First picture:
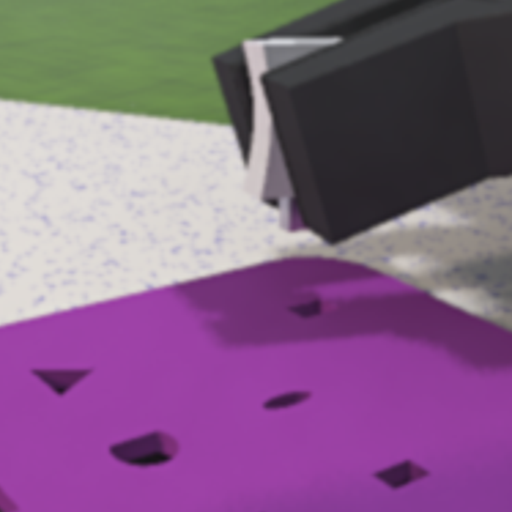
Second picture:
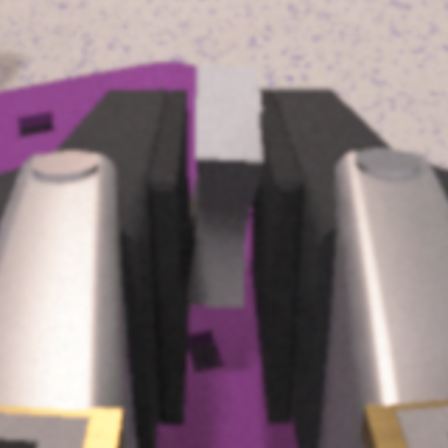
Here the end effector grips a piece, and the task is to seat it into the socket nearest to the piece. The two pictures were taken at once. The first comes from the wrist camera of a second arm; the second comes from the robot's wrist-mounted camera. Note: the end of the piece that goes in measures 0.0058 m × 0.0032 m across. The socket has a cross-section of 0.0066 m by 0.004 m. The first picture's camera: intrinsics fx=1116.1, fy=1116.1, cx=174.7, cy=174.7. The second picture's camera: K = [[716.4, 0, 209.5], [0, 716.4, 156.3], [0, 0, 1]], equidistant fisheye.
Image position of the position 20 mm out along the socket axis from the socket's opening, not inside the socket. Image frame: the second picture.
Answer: [193, 248]

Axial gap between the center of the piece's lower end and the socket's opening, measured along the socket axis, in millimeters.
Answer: 12 mm

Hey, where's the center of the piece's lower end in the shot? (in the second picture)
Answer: [211, 283]

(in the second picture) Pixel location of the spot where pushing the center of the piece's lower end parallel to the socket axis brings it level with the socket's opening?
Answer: [216, 340]

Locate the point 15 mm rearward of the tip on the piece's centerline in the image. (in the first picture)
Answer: [303, 125]

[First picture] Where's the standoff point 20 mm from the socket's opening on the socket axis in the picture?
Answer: [320, 177]

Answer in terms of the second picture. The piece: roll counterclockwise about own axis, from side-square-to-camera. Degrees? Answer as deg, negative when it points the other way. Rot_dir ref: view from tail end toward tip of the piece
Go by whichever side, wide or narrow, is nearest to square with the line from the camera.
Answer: 5

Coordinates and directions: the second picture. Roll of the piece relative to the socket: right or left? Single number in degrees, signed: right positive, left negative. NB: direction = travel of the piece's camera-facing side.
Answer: -14

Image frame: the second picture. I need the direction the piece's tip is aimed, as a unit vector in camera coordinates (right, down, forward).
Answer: [-0.06, 0.77, 0.63]

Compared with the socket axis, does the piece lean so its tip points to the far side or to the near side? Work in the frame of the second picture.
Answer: far side

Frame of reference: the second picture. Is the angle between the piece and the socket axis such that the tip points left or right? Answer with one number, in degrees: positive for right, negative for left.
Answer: -7

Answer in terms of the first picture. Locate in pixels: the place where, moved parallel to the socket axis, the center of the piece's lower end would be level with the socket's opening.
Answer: [297, 305]

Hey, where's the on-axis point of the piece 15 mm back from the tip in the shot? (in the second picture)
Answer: [220, 195]

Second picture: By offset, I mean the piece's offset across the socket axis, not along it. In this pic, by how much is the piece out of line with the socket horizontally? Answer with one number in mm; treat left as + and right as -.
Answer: -2 mm

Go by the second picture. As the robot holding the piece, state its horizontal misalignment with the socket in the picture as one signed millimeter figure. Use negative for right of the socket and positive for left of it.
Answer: -2 mm

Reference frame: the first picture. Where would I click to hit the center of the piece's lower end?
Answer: [301, 228]

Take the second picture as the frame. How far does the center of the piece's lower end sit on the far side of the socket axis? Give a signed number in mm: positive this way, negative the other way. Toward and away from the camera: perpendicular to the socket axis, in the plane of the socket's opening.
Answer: 2

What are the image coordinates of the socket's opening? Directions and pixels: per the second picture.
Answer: [203, 351]

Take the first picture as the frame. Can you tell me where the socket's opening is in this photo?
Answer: [312, 308]

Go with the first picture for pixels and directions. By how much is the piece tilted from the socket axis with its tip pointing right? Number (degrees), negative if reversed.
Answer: 2
